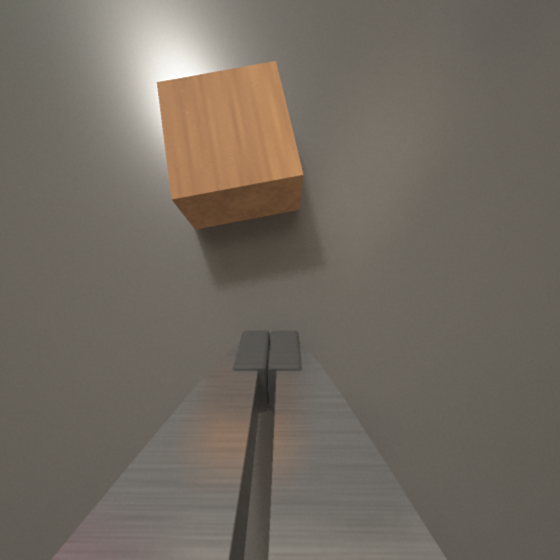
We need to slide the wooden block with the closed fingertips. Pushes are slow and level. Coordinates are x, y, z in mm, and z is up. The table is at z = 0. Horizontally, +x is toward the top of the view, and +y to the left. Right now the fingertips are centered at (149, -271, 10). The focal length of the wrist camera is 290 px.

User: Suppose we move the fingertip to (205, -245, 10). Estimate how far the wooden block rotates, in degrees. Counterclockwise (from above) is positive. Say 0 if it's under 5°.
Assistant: -26

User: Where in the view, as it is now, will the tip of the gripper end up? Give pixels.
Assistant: (195, 182)

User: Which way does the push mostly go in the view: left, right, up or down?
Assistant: up
